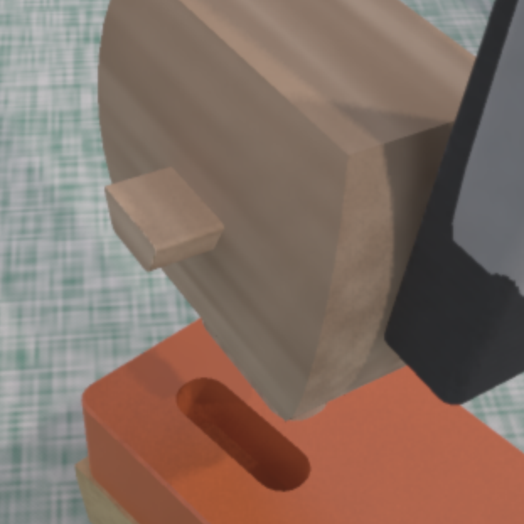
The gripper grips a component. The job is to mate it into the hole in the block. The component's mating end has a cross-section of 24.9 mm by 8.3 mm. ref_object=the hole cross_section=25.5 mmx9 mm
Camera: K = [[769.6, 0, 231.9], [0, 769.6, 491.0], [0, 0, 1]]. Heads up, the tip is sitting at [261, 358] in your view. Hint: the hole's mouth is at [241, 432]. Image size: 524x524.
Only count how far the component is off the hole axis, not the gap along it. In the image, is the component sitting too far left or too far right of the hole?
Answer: Right
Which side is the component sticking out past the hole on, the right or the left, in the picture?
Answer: right
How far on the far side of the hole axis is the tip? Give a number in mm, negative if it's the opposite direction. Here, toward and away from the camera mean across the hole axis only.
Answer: +2.0
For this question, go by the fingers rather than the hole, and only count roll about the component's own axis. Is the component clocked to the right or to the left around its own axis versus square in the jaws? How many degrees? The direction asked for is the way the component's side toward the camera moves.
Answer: 0°
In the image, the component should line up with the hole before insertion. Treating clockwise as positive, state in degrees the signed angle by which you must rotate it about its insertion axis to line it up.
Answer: -11°
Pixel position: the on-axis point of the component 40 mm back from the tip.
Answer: [311, 70]
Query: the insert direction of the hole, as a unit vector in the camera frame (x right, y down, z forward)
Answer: [-0.08, 0.54, 0.83]
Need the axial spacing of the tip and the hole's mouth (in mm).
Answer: 14.5 mm
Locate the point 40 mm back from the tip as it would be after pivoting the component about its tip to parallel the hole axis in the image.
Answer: [309, 69]
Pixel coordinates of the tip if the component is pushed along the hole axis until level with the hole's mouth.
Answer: [250, 423]
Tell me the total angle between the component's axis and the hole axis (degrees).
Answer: 0°
